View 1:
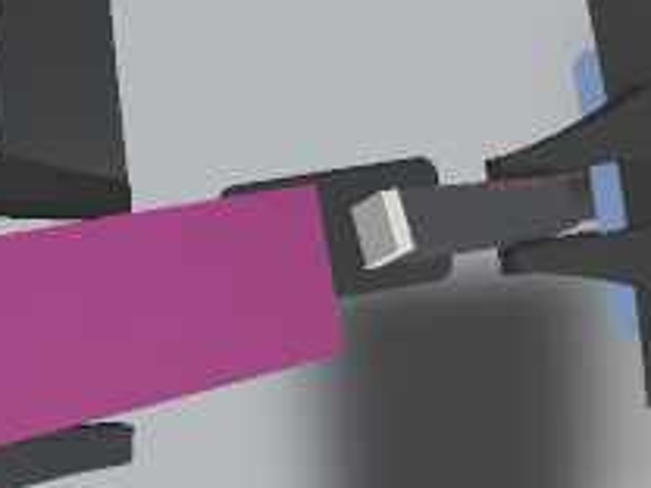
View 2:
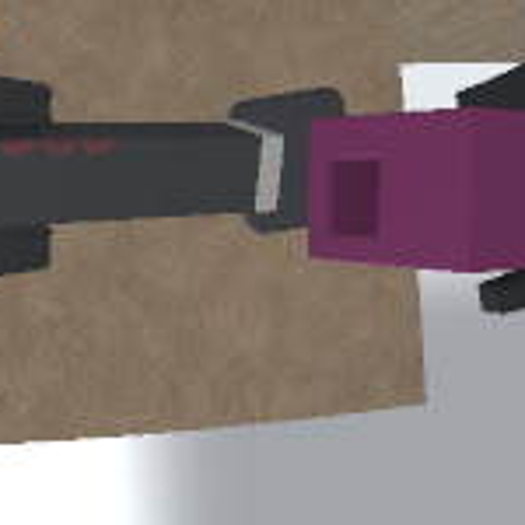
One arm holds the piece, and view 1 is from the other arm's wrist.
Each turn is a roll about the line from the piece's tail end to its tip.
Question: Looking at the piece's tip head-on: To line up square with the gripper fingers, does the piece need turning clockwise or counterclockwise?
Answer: Clockwise
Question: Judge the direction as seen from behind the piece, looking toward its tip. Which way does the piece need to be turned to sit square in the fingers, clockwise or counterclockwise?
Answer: Counterclockwise
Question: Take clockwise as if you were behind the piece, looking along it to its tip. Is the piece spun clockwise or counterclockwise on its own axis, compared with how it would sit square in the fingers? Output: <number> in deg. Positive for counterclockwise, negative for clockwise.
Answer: -13
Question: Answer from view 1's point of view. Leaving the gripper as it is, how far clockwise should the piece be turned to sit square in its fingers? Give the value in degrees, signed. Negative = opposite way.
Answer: +13
